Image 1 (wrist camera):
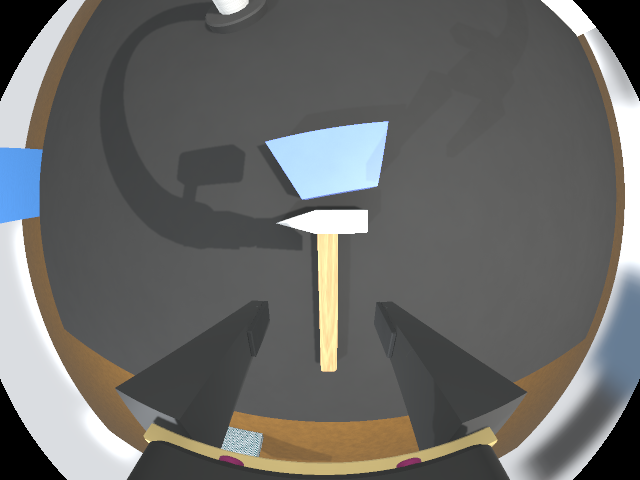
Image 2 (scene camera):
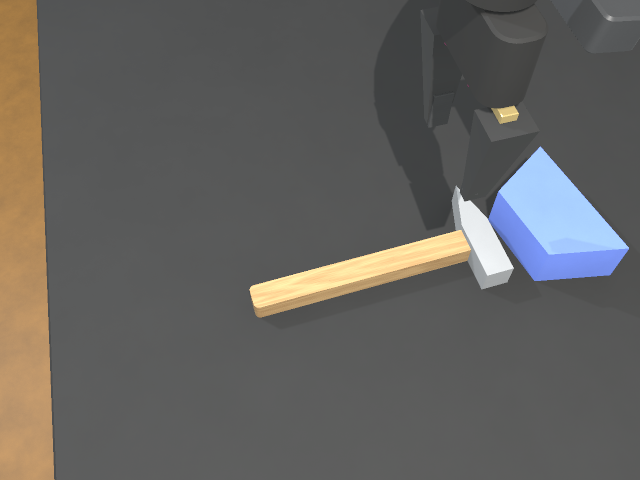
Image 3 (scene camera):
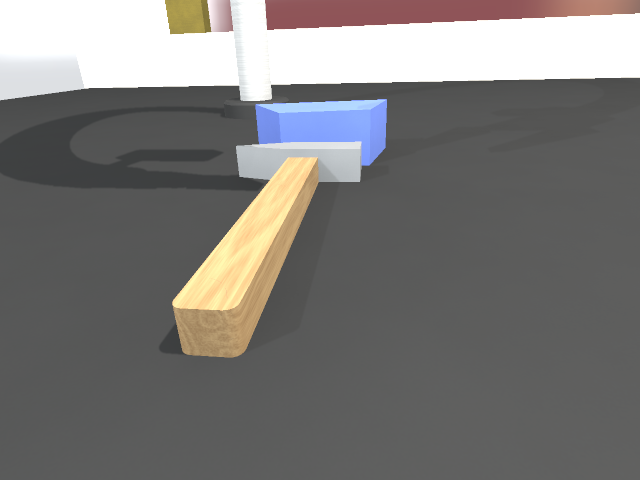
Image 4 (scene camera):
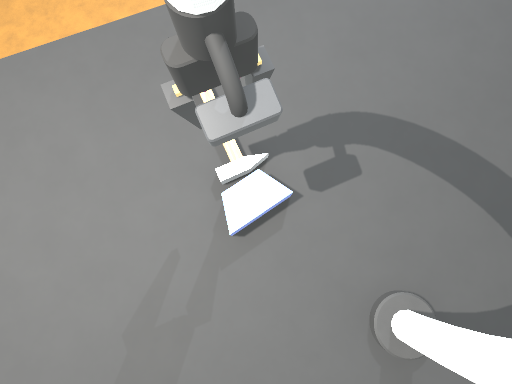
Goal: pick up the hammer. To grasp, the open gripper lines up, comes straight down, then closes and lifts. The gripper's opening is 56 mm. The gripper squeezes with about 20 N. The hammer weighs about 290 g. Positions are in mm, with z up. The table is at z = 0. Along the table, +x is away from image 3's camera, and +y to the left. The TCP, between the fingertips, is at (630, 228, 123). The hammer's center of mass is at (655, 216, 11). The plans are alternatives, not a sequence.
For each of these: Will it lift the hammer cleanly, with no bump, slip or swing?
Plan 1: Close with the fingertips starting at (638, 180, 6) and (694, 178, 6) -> No.
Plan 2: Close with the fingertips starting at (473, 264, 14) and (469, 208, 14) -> No.
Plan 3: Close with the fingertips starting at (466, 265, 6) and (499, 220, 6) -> No.
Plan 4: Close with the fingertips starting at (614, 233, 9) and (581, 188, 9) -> No.
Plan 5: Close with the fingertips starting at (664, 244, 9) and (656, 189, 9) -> No.
